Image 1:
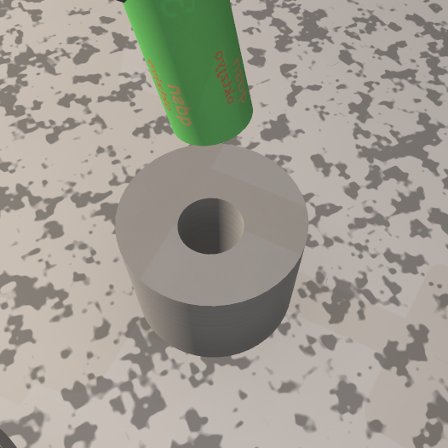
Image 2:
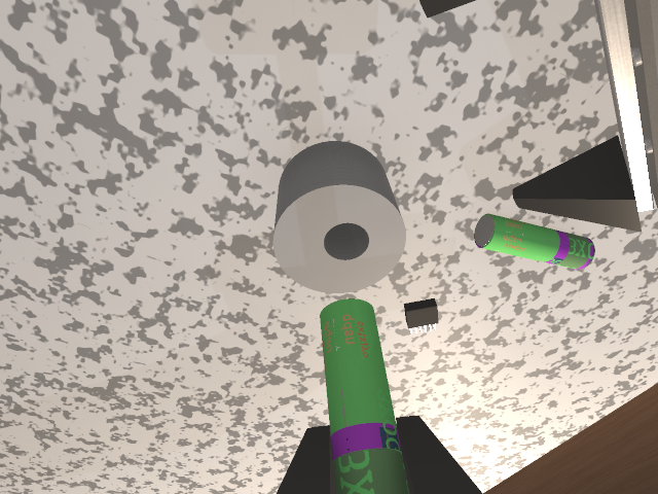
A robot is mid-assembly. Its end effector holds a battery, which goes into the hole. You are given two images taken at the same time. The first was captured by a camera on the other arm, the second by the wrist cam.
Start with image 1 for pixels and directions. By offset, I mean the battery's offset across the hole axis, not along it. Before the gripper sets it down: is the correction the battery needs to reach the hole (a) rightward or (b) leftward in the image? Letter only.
b
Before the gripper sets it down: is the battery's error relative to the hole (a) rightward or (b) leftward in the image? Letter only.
a
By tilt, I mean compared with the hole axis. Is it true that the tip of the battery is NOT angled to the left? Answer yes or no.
yes
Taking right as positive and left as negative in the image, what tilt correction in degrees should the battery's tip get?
-12°
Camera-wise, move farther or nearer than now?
Nearer
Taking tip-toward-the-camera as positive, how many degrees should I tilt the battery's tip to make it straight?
-5 degrees
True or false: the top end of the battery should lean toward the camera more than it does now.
True
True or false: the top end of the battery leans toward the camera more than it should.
False
